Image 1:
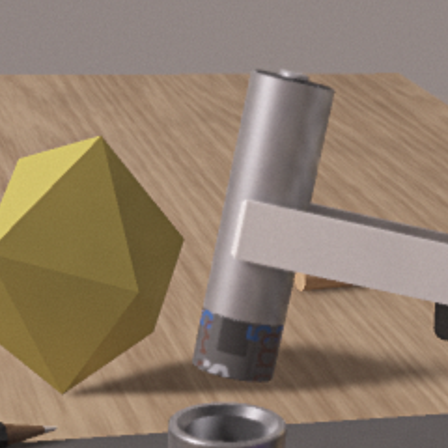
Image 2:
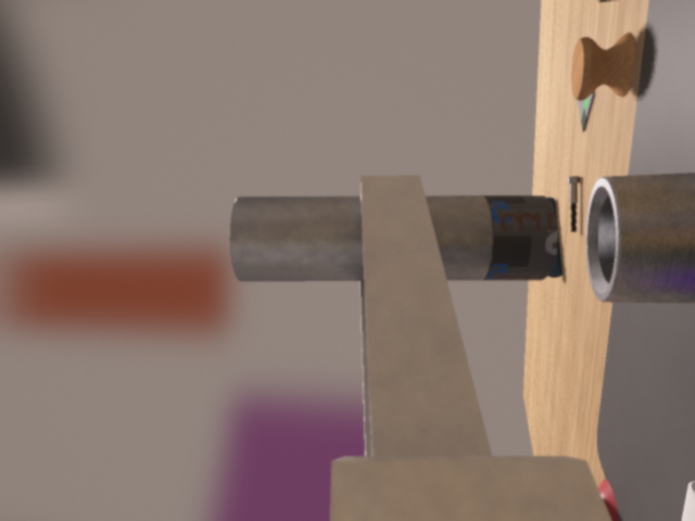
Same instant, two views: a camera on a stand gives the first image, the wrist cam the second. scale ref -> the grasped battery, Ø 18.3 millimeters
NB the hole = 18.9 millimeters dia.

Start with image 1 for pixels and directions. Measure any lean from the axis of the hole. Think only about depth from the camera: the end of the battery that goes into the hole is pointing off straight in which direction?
Toward the camera
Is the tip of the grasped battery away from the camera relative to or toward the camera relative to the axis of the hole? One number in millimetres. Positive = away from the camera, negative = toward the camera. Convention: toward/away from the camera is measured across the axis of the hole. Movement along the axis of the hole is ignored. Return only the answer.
1
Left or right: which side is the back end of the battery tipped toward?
Right
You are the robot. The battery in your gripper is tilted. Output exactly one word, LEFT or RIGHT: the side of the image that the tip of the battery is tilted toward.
LEFT
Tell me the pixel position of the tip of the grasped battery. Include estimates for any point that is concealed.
(232, 371)
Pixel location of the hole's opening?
(227, 422)
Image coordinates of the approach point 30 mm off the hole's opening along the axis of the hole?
(229, 294)
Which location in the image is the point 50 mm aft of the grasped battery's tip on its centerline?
(278, 148)
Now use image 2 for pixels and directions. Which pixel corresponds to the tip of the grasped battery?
(541, 237)
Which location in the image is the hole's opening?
(599, 239)
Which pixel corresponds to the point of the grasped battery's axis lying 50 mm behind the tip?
(308, 238)
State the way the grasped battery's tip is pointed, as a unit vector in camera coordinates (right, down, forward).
[1.00, 0.00, 0.00]
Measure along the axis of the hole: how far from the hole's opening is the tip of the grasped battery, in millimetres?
12 mm
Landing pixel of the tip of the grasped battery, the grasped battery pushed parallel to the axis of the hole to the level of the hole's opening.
(601, 236)
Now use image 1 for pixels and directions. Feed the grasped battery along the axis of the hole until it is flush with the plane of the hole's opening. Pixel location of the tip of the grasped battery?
(231, 420)
